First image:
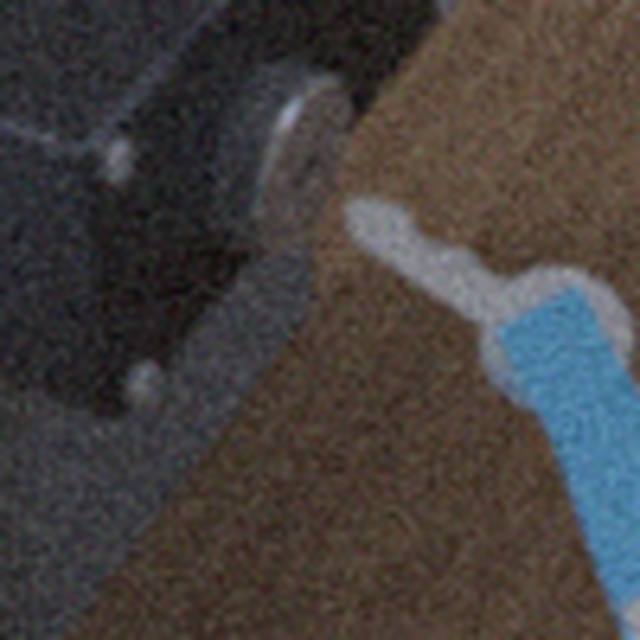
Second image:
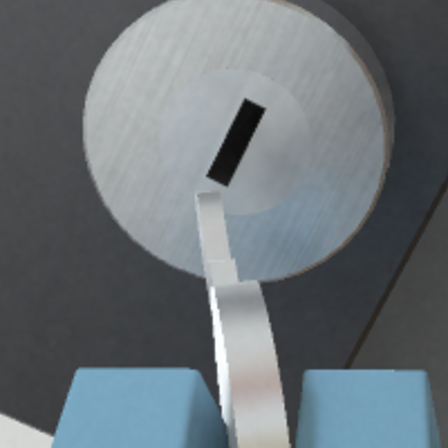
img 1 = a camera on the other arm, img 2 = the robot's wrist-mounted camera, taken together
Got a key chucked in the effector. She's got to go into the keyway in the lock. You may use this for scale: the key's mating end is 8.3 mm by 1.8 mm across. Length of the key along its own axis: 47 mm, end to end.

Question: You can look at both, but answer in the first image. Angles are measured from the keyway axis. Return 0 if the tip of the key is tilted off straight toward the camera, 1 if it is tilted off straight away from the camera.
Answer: 0

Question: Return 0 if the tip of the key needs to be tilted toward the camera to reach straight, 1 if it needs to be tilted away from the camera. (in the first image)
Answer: 1

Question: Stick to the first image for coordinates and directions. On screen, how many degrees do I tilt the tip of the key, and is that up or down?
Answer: 14°, down

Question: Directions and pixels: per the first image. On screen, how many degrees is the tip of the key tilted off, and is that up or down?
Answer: 14°, up

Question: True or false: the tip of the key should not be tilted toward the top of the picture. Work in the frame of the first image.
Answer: True

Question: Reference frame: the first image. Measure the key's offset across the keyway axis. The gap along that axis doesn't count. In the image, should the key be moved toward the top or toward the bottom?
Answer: Top

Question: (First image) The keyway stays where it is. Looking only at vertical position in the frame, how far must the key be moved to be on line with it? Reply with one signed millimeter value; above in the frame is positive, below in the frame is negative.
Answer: +3 mm

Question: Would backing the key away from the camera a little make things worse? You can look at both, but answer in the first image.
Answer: No
